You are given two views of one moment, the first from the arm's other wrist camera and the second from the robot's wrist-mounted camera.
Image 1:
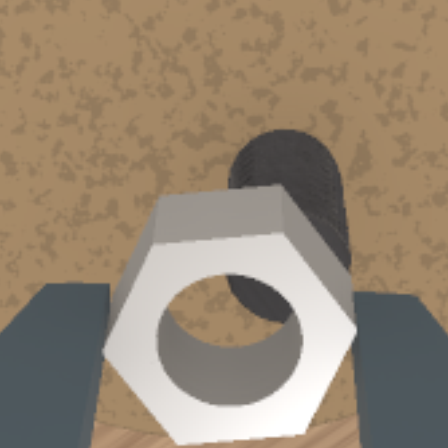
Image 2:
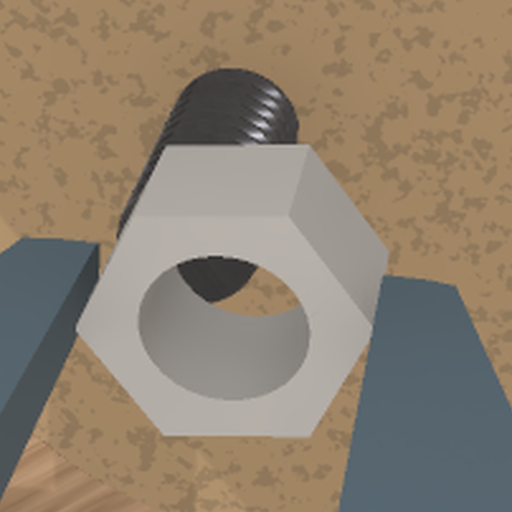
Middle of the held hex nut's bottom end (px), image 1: [231, 285]
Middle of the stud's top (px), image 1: [288, 269]
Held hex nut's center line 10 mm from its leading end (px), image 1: [229, 340]
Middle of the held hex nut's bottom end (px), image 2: [250, 249]
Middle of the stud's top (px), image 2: [186, 247]
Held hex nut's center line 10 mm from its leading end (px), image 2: [224, 328]
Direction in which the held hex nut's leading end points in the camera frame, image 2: [0.06, -0.37, 0.93]
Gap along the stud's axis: 1.1 mm
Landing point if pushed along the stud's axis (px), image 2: [252, 241]
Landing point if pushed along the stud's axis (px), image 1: [231, 279]

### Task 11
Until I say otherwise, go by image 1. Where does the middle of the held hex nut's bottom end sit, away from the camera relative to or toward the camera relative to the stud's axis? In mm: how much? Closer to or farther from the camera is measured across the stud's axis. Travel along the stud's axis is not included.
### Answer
Away, 1.0 mm

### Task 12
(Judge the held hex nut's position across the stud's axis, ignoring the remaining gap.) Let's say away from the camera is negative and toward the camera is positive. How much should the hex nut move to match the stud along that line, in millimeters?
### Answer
+1.0 mm

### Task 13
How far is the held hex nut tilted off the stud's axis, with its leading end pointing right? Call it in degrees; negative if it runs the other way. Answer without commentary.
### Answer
0.0

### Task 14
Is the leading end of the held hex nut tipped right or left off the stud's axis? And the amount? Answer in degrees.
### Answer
0.0°

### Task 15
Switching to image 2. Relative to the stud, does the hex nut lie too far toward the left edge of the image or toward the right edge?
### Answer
It lies too far toward the right edge.
